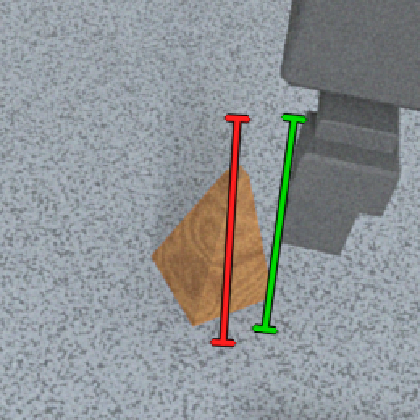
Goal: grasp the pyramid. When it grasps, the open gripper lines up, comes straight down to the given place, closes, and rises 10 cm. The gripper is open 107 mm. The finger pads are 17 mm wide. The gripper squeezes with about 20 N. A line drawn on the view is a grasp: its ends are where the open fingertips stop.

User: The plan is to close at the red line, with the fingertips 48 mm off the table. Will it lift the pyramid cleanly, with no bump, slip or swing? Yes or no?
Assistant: Yes
